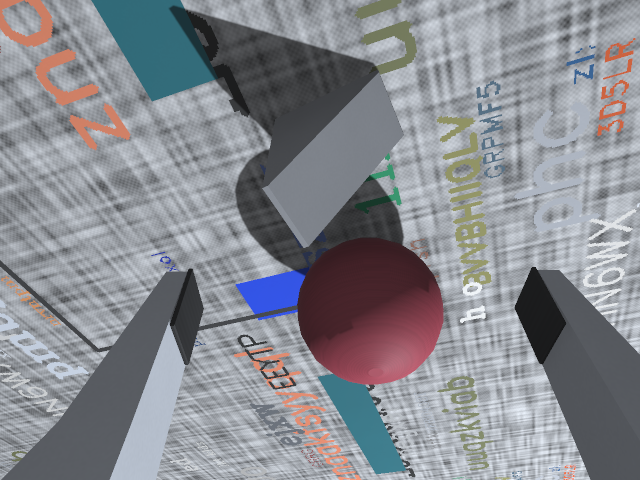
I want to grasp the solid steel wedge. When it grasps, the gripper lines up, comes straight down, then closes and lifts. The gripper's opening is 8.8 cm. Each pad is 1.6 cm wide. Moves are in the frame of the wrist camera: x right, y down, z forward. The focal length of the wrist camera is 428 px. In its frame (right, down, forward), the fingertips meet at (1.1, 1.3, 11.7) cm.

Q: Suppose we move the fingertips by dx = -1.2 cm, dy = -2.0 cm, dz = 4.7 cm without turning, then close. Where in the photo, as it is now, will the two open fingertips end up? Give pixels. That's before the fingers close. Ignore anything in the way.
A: (202, 223) and (432, 222)

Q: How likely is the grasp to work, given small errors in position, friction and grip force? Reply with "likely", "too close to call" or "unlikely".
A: unlikely

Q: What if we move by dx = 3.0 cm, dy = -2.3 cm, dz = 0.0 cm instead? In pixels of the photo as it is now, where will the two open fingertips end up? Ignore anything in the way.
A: (307, 204) and (631, 202)

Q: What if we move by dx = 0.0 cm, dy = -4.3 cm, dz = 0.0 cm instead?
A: (198, 132) and (522, 130)

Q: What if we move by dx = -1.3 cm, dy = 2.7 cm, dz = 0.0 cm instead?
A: (150, 389) and (473, 388)

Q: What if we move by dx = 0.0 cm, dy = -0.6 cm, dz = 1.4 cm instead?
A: (211, 264) and (500, 263)

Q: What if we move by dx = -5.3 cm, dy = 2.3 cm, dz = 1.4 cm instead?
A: (38, 360) and (326, 359)

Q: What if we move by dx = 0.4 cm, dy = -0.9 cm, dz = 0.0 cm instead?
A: (213, 257) and (536, 255)

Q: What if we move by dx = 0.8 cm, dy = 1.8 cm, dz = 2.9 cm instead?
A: (247, 331) and (506, 330)
